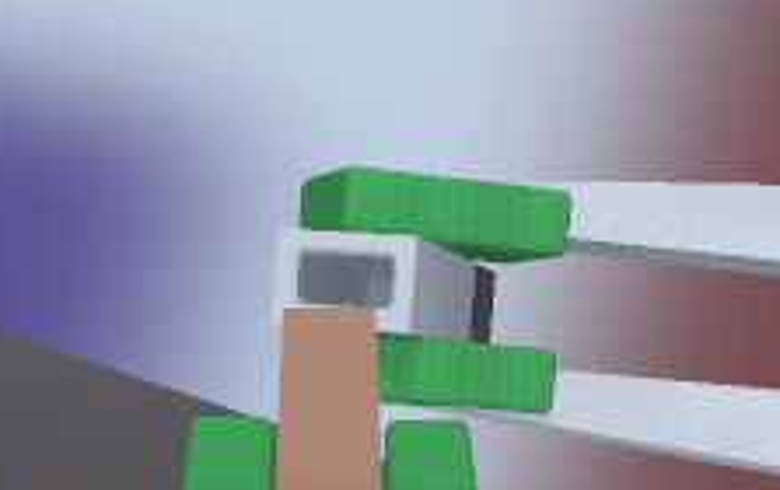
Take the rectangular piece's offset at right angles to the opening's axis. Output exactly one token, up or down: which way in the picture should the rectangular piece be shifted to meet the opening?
up
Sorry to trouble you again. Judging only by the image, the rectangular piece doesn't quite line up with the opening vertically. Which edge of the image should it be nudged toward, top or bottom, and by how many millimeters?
Top, 4.2 mm
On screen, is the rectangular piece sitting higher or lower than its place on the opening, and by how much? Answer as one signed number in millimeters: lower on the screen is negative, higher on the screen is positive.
-4.2 mm
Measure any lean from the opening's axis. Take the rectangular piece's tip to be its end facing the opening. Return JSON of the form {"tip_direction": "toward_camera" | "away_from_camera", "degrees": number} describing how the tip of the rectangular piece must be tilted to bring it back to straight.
{"tip_direction": "toward_camera", "degrees": 23}
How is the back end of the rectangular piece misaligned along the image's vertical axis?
Tilted down
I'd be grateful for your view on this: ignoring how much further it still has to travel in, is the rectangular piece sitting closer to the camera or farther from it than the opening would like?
closer
